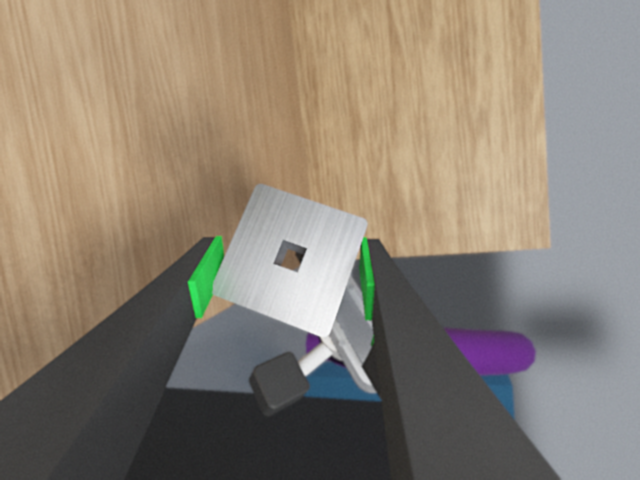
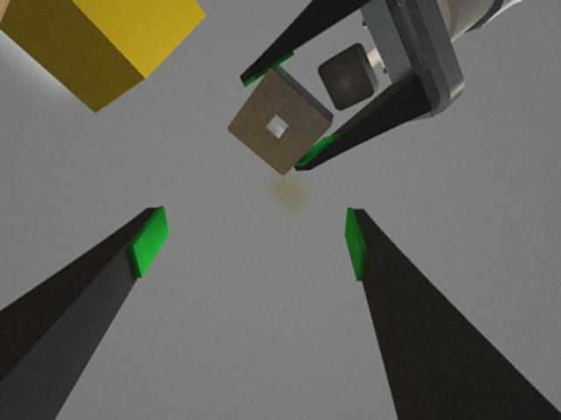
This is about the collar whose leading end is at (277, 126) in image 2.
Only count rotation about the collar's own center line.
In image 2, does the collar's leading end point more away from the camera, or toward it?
toward

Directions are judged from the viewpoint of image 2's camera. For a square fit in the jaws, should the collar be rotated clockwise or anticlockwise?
clockwise
